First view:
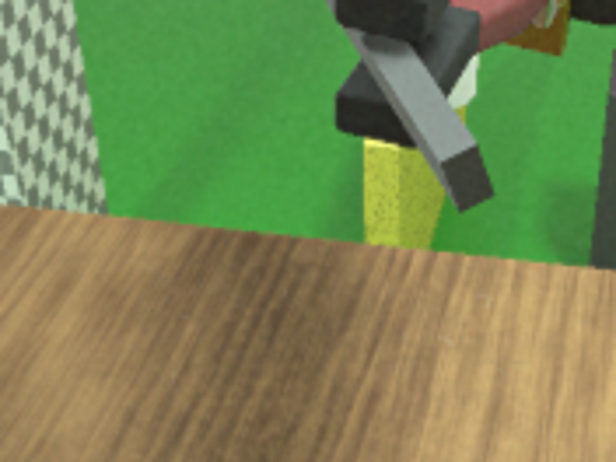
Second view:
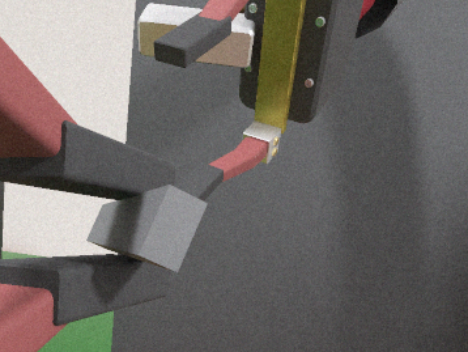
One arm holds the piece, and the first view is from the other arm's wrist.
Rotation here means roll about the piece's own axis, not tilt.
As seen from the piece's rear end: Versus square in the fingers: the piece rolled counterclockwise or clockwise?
clockwise
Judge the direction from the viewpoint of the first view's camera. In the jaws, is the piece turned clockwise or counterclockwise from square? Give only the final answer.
counterclockwise
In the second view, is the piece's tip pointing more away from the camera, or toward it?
away
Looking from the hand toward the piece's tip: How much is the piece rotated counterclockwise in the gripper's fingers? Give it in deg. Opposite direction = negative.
-21
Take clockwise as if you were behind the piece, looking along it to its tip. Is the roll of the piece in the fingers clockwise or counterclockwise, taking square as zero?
clockwise
